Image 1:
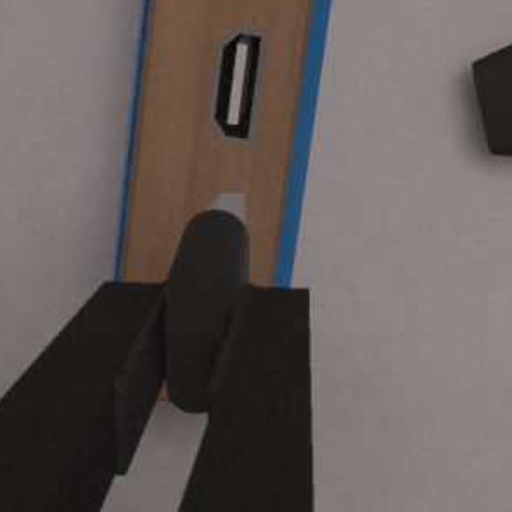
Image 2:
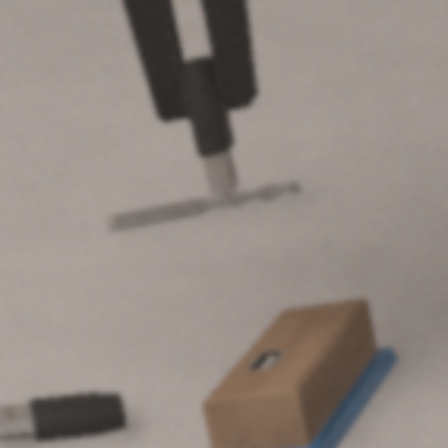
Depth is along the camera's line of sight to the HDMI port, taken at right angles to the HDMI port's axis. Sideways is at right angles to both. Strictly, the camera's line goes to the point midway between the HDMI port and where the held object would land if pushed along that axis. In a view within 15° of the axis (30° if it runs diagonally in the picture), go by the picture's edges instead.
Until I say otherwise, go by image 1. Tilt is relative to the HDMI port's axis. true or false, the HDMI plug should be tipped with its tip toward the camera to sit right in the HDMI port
false
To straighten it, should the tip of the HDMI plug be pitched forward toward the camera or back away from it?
The tip should be pitched back away from the camera.
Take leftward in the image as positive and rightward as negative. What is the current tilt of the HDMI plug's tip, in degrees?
2.2°
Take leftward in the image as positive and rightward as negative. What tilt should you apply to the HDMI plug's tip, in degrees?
-2.2°
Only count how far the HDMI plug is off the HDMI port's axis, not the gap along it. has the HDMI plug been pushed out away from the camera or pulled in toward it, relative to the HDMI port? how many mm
pushed out away from the camera, 9.3 mm
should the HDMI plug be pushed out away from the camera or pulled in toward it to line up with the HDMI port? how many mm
pulled in toward the camera, 9.3 mm
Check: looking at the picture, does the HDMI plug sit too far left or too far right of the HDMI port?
Too far right
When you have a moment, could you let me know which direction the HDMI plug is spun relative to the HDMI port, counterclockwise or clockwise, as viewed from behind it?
Counterclockwise
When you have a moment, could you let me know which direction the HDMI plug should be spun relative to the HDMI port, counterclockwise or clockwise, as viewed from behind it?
Clockwise
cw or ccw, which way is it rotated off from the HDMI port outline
ccw
